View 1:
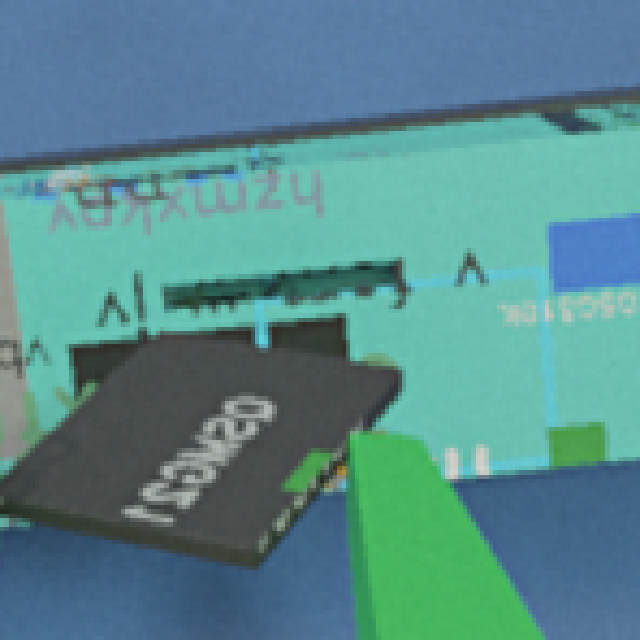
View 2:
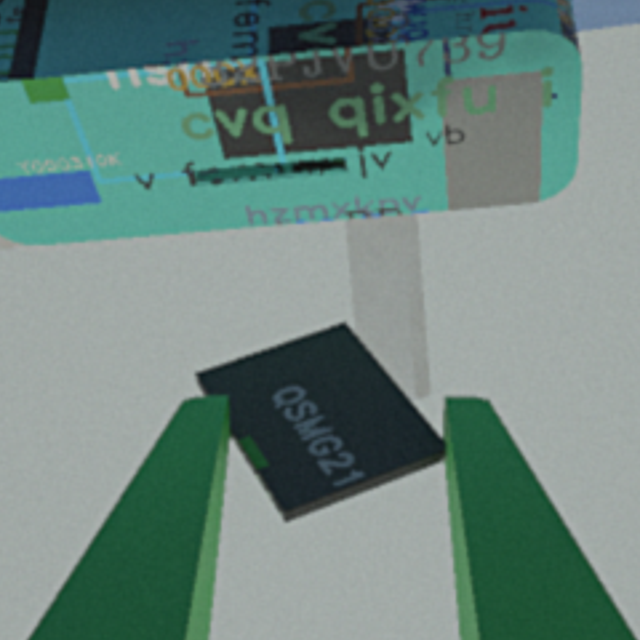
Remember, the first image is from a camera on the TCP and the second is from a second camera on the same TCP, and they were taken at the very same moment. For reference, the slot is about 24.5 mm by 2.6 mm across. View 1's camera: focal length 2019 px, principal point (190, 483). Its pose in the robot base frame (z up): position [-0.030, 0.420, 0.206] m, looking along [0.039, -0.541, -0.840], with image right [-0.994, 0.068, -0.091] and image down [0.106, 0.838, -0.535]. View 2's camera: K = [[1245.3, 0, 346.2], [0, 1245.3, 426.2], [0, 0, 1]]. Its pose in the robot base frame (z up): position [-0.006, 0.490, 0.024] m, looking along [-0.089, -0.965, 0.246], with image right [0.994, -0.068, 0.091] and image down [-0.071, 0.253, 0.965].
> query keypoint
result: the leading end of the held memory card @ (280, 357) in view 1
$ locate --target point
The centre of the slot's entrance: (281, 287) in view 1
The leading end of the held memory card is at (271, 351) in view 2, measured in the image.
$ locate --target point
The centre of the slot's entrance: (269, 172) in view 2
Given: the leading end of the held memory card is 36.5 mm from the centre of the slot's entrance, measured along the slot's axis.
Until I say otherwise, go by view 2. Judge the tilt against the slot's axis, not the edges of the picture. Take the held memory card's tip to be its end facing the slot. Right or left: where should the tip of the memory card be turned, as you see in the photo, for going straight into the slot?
right
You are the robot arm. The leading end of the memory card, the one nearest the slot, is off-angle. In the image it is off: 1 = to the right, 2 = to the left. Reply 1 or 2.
2
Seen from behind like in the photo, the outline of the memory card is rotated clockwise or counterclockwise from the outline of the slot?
clockwise
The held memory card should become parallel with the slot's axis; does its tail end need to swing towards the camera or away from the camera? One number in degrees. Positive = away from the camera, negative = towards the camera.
18
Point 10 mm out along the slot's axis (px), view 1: (284, 304)
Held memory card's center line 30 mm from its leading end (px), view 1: (127, 519)
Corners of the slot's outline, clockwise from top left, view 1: (166, 288), (393, 262), (395, 286), (169, 312)
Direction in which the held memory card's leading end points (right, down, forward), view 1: [0.44, -0.47, 0.77]
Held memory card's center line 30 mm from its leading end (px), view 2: (363, 476)
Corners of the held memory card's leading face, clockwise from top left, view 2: (194, 372), (344, 320), (345, 331), (196, 383)
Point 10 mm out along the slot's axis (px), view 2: (267, 217)
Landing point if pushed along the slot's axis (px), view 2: (277, 172)
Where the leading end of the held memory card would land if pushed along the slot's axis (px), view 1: (269, 286)
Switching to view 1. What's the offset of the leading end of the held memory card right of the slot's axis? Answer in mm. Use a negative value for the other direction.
-1.3
